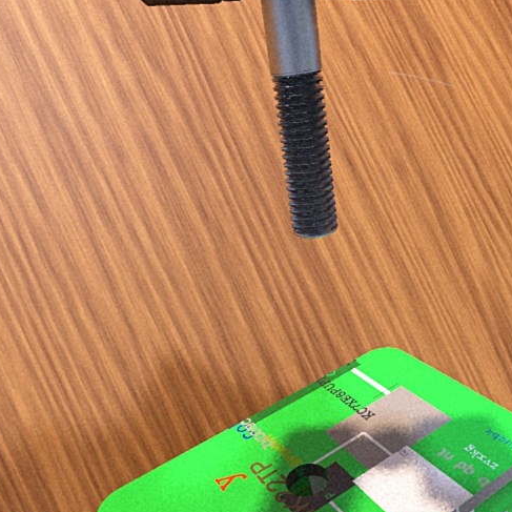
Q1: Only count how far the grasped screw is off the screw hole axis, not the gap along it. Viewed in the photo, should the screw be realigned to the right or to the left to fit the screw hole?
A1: Left

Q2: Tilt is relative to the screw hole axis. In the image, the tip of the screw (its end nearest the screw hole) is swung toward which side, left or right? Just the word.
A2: left

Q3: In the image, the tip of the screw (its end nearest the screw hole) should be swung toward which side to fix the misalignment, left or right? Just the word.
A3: right

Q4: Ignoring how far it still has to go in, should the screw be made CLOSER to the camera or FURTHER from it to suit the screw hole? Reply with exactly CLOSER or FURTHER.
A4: CLOSER

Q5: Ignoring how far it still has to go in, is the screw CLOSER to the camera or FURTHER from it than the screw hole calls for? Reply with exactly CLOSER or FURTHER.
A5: FURTHER

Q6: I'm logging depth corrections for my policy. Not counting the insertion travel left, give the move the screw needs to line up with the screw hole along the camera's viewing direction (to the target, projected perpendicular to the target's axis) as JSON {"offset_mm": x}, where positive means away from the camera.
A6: {"offset_mm": -1.8}
